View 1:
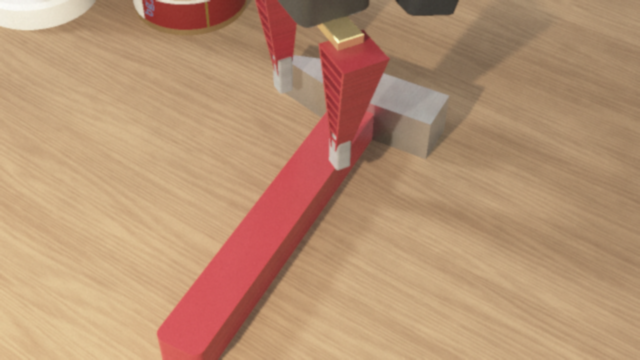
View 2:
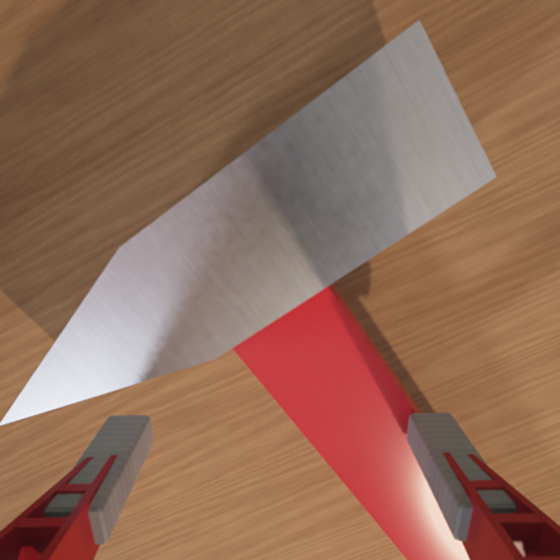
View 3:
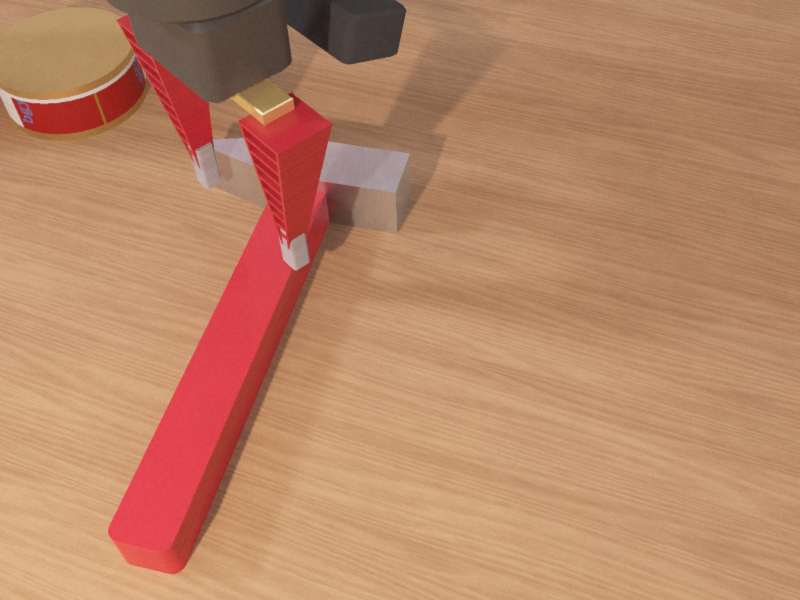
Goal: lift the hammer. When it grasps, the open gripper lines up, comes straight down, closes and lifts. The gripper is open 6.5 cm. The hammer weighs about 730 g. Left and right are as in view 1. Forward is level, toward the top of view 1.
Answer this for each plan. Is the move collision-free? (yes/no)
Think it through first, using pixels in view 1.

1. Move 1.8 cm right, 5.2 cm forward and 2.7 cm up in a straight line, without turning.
Path of the gripper's tip: (310, 123) to (338, 37)
Height above the table: 2.3 cm to 5.0 cm
After 1.2 cm, a finger hits the hammer at (291, 63).
Answer: no
